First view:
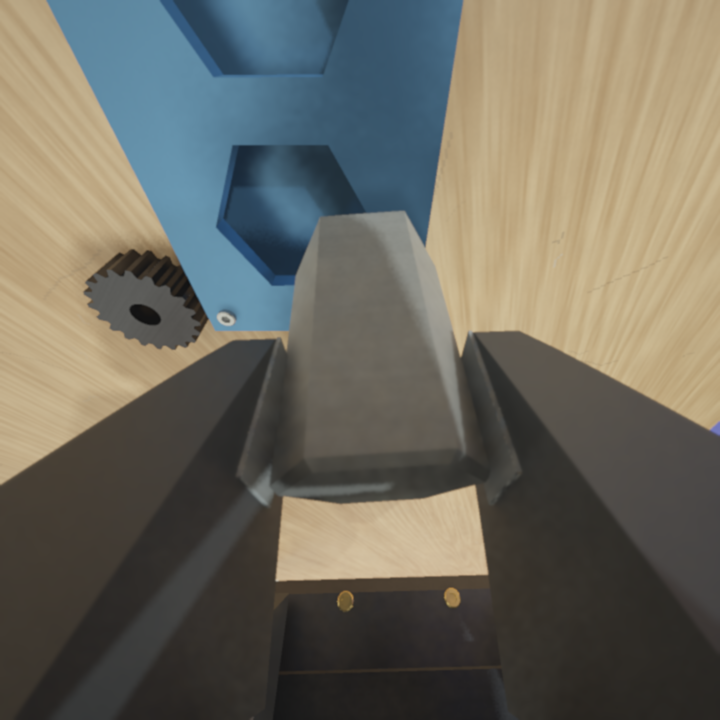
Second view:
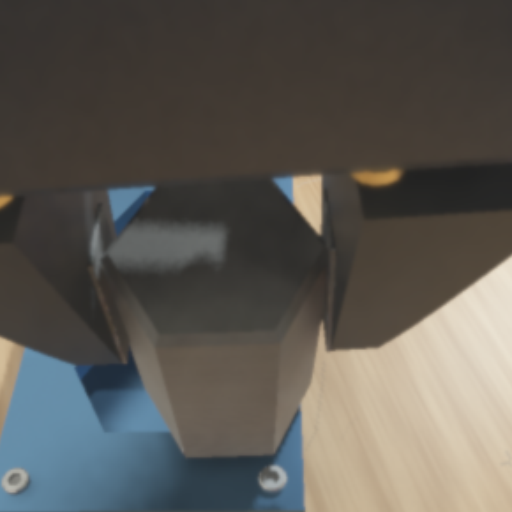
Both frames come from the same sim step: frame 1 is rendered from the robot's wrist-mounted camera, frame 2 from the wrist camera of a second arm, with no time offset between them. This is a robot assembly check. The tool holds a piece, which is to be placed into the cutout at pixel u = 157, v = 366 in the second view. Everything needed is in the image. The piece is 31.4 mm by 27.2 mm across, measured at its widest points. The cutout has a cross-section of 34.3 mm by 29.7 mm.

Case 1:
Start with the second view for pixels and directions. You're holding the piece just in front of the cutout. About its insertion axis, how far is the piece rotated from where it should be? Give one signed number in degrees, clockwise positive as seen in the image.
-3°

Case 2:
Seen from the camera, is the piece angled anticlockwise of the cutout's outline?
Yes

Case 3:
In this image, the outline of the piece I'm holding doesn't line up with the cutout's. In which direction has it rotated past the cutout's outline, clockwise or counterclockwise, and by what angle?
Counterclockwise, 3°.

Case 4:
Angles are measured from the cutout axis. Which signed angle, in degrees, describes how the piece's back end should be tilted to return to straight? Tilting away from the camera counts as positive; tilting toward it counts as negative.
+9°

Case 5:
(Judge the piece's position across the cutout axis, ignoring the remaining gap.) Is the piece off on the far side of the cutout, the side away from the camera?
No

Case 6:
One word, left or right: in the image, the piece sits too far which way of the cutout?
right

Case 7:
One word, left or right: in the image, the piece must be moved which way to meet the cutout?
left

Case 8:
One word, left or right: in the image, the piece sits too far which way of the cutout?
right
